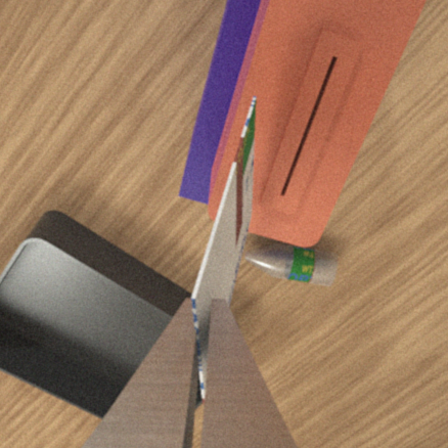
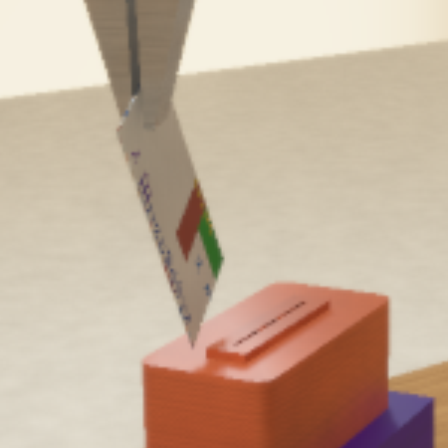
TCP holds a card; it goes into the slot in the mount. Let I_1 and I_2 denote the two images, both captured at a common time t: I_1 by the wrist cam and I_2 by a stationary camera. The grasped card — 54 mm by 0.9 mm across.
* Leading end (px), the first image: (252, 162)
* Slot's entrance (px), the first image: (306, 131)
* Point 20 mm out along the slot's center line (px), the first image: (313, 148)
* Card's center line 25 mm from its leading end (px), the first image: (240, 207)
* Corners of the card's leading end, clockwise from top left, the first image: (253, 99), (256, 99), (251, 213), (249, 212)
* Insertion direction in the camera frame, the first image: [-0.02, -0.55, 0.83]
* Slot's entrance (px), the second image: (270, 322)
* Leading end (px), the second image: (208, 301)
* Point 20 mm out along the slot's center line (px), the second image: (270, 269)
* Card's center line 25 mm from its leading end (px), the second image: (188, 243)
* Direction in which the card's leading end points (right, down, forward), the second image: [0.23, 0.83, 0.52]
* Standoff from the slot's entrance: 9.8 mm
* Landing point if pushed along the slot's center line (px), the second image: (209, 328)
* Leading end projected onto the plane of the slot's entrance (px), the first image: (251, 153)
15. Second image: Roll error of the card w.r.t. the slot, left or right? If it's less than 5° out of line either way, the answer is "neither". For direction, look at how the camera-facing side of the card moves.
Right
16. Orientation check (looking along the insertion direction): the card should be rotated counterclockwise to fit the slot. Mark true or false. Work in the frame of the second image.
False
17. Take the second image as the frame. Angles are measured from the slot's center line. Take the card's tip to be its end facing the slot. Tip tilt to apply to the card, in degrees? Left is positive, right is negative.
+14°
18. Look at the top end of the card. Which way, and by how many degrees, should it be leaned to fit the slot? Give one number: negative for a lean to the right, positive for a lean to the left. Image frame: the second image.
-14°
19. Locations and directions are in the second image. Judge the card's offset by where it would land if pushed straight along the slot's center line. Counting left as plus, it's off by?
22.1 mm
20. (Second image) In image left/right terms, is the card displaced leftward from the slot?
Yes
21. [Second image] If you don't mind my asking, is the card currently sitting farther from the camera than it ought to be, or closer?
closer
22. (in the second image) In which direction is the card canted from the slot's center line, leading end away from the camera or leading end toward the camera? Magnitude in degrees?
16° away
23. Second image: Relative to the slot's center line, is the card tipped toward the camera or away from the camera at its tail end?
Toward
